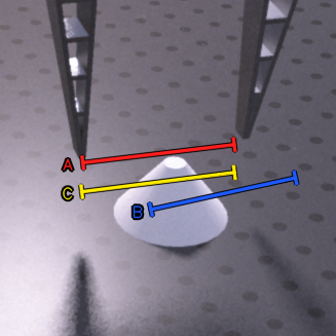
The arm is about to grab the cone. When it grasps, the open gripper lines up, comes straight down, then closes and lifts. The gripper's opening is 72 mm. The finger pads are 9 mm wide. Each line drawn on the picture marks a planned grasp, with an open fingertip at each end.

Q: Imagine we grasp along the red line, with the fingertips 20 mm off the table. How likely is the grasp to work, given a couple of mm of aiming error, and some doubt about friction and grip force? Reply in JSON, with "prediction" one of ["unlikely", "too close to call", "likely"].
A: {"prediction": "unlikely"}
